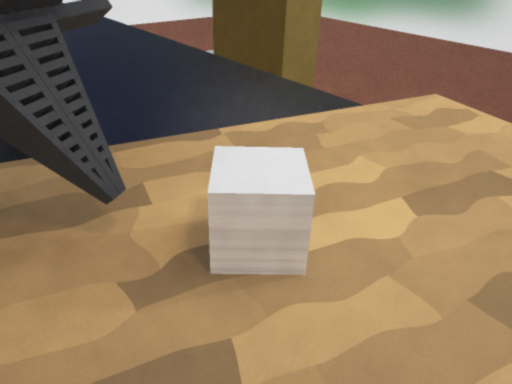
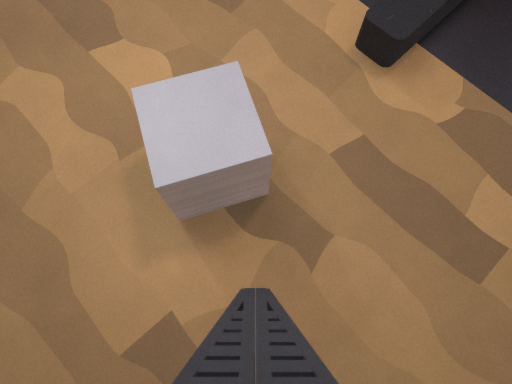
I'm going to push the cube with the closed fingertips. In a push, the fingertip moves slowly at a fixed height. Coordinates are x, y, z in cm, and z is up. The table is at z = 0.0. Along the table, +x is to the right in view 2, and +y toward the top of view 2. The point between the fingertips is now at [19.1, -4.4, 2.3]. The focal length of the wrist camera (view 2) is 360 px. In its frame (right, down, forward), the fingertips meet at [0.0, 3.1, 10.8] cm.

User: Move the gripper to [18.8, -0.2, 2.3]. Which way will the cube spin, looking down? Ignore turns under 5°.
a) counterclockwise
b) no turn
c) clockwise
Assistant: a

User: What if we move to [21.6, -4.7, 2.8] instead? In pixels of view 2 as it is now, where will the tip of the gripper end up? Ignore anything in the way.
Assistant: [343, 306]
